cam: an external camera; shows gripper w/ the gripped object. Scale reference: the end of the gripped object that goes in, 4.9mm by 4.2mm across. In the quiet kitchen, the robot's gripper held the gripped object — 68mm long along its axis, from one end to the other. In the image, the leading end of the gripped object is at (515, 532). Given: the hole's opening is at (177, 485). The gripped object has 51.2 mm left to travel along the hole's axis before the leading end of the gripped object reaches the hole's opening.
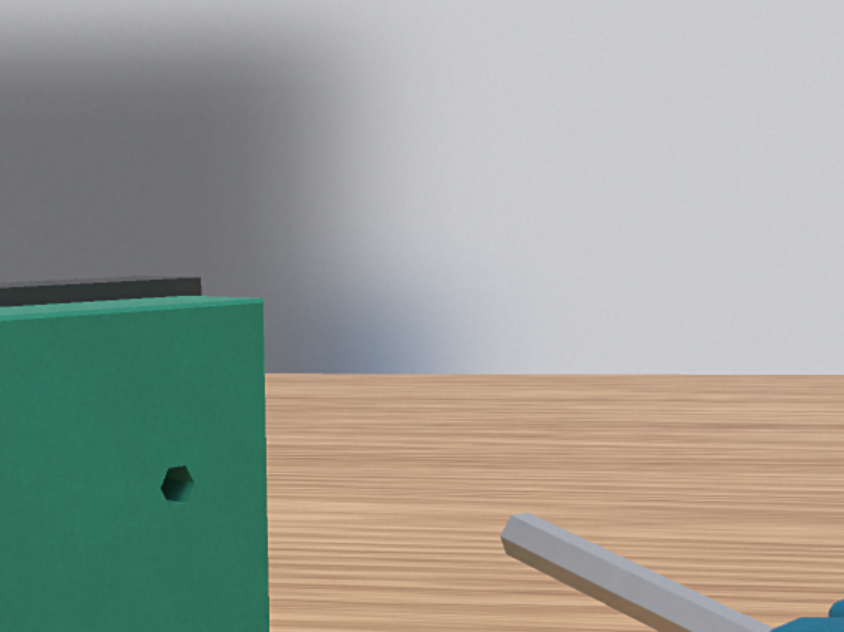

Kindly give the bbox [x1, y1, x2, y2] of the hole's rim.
[161, 465, 193, 505]

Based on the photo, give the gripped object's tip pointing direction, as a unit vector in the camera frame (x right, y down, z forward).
[-0.61, -0.18, 0.77]

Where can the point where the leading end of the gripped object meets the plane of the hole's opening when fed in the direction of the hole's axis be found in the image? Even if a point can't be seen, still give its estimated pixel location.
(197, 482)

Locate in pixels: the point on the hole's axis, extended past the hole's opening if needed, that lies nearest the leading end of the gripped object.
(494, 536)

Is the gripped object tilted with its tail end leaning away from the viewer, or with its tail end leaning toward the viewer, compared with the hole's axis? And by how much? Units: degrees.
toward, 3 deg

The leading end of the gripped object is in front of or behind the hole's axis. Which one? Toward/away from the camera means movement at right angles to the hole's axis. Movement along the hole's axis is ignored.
behind

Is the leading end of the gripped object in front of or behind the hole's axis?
behind

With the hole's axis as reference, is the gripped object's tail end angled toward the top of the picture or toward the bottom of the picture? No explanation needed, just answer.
down
